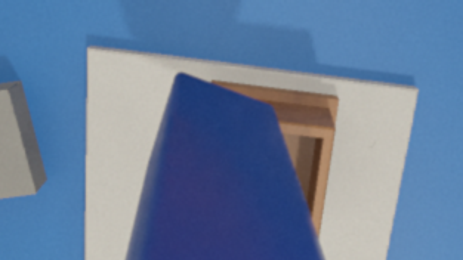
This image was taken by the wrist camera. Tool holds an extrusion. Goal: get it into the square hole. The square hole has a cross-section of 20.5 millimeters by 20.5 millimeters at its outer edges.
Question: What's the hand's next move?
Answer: Swing the extrusion's tail end 4° left, pivoting on its tip. Twist it 14° counterclockwise, as seen from its tail end. Shift the extrusion 11.0 mm right and 10.8 mm down in the image. Then slide it straight in.

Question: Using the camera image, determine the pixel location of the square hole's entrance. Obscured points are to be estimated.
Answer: (267, 181)

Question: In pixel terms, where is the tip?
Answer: (210, 139)

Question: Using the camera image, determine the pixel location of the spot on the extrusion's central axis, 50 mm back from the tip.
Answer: (211, 223)

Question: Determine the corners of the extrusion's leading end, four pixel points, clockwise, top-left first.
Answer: (176, 69), (277, 107), (242, 203), (145, 170)

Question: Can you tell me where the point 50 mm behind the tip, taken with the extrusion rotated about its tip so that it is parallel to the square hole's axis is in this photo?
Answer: (190, 221)

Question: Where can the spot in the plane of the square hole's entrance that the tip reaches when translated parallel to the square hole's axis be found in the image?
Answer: (213, 129)
